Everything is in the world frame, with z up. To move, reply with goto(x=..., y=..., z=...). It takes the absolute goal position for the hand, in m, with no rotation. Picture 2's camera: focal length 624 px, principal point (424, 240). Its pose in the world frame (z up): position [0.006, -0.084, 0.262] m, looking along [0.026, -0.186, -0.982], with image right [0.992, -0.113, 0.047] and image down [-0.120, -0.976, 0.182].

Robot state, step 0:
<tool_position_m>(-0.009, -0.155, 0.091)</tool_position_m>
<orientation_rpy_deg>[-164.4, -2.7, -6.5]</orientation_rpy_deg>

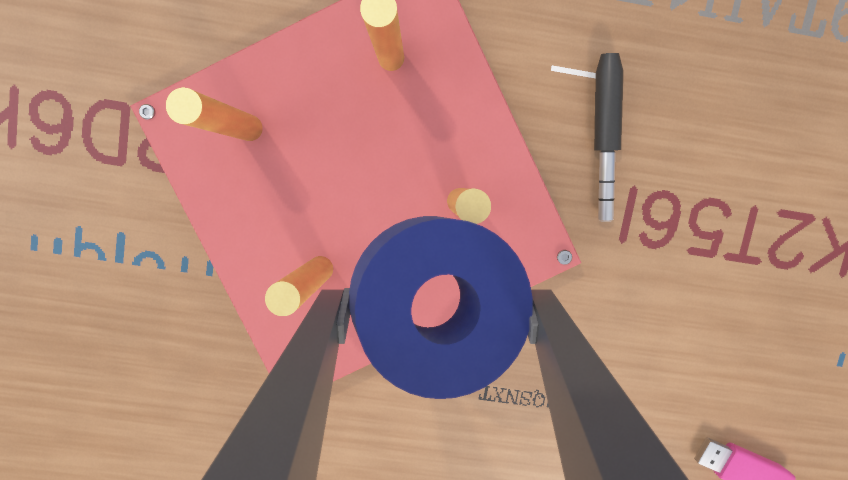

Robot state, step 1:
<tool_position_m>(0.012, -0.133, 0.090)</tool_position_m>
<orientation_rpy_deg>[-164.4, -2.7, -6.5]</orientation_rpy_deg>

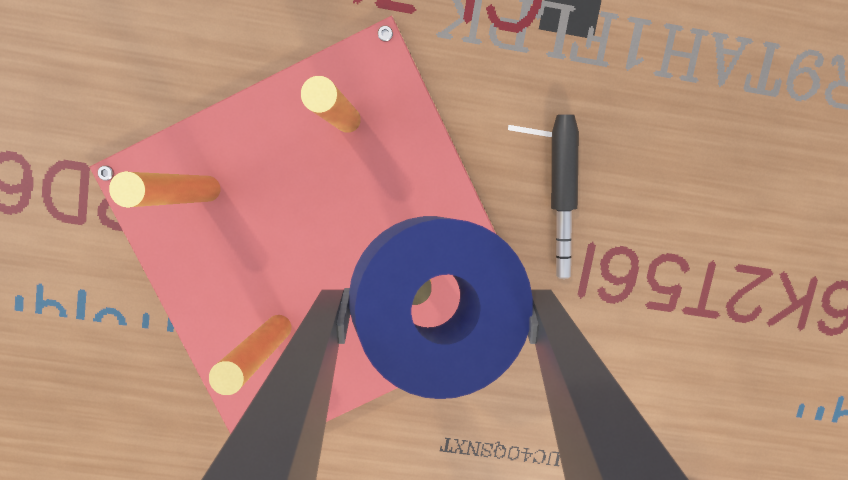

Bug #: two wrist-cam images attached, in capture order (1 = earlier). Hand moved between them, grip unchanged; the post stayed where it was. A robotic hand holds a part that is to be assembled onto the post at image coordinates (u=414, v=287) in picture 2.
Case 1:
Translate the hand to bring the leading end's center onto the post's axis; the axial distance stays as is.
goto(x=0.008, y=-0.131, z=0.090)

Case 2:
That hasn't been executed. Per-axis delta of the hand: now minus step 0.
(0.021, 0.022, -0.001)

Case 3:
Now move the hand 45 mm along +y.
goto(x=0.012, y=-0.088, z=0.090)
